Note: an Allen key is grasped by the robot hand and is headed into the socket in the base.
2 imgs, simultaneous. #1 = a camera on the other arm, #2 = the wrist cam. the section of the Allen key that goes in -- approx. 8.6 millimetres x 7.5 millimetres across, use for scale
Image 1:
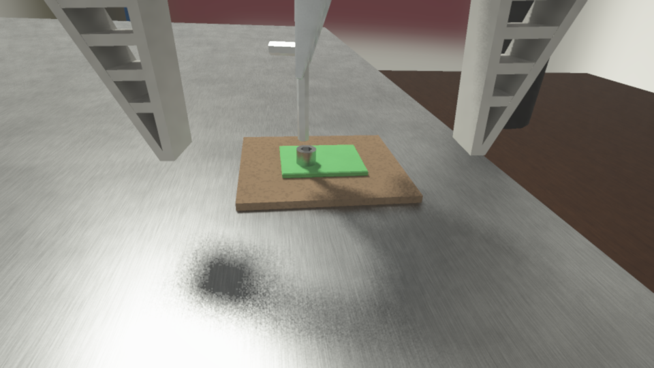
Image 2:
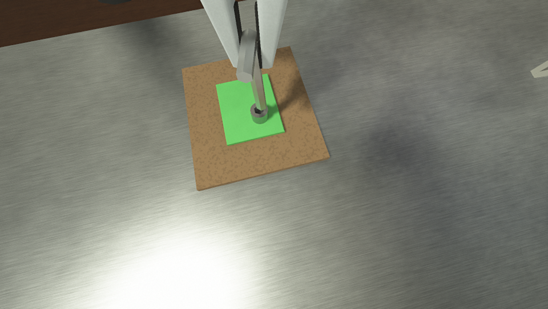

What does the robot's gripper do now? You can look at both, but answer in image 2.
Roll the Allen key 17.7 degrees counterclockwise, as seen from its top. Shift the Allen key 2.6 mm left and 2.4 mm away from the camera. Then push it straight in.
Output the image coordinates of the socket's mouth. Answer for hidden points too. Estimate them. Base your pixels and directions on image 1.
(306, 148)
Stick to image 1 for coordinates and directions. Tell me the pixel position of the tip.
(303, 139)
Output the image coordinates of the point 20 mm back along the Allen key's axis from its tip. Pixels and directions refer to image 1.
(303, 113)
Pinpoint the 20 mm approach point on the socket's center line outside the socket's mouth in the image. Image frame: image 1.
(306, 123)
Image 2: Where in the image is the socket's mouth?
(259, 109)
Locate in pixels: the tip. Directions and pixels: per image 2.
(261, 106)
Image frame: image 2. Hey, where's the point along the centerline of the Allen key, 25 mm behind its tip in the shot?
(257, 87)
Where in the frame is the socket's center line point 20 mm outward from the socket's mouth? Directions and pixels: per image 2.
(256, 95)
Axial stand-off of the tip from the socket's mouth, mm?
8.4 mm
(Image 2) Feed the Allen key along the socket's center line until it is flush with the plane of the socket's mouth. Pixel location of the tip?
(262, 111)
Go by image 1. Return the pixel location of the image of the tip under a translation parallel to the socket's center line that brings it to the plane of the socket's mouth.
(303, 150)
